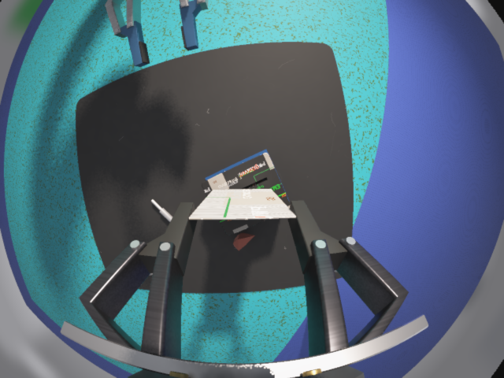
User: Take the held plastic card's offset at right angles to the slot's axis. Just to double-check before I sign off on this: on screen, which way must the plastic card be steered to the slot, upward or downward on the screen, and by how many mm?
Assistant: Downward, 1.8 mm
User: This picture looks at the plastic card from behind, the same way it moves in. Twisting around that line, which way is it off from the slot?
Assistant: Clockwise.
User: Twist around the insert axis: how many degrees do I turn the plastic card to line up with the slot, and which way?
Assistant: 24°, counterclockwise
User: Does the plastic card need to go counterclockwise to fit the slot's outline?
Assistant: Yes
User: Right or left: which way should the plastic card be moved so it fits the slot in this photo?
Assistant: left
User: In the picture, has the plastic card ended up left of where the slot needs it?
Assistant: No
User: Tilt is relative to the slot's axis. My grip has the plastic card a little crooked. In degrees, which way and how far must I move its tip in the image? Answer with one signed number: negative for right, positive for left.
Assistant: -3°
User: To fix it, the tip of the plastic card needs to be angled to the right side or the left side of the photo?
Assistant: It needs to be angled to the right side.
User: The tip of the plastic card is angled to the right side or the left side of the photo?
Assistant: It is angled to the left side.
